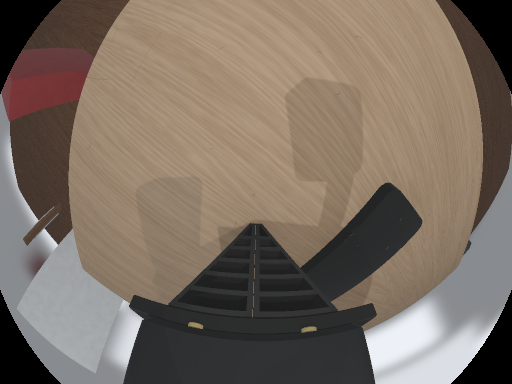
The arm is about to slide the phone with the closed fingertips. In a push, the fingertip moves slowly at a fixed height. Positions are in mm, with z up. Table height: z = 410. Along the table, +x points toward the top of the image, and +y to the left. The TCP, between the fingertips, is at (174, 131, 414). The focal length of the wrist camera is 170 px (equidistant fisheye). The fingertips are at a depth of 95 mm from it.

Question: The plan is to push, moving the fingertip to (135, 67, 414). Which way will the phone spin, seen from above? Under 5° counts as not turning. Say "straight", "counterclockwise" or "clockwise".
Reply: straight

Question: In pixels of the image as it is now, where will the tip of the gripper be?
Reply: (338, 264)

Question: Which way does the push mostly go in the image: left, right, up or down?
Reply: right

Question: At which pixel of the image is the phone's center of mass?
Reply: (345, 268)

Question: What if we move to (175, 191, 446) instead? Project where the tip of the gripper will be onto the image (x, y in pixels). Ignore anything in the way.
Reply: (137, 260)

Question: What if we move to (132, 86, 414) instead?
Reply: (315, 269)

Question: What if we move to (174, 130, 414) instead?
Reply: (257, 229)
